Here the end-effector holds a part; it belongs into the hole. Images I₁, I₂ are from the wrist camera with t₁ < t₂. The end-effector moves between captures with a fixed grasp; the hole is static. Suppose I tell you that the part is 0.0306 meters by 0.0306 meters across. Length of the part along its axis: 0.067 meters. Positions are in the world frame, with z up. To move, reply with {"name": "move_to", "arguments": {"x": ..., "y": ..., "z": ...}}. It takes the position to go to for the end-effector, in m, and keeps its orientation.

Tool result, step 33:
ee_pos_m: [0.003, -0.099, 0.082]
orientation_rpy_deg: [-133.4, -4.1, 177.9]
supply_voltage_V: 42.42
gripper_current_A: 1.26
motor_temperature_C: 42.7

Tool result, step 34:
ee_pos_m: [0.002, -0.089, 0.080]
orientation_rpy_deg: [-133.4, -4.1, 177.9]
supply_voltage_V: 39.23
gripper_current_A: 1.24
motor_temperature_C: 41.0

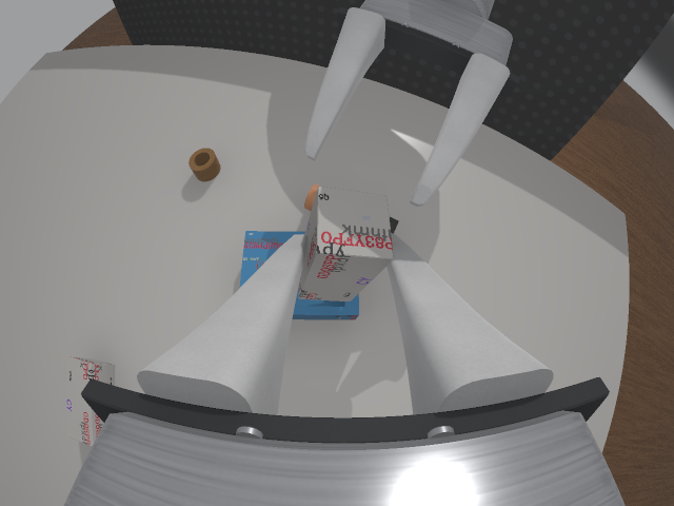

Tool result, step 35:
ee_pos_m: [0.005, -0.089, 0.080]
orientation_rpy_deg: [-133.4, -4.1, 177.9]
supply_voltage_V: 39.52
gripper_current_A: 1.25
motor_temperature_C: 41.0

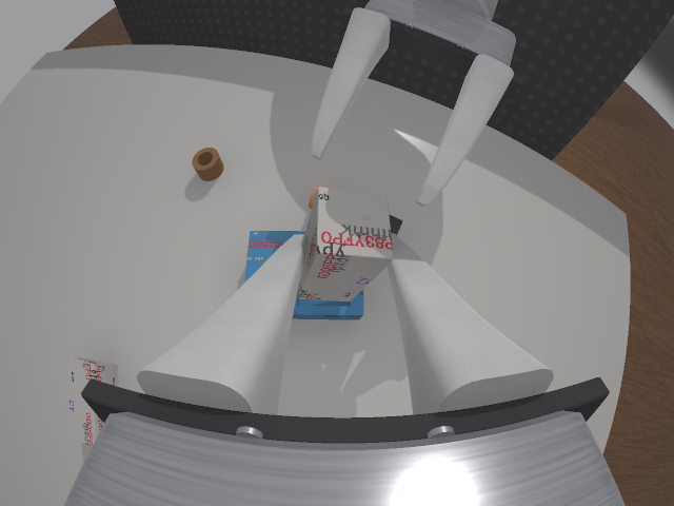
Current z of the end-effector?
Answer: 0.080 m
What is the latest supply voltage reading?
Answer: 39.52 V
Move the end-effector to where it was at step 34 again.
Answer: {"name": "move_to", "arguments": {"x": 0.002, "y": -0.089, "z": 0.080}}
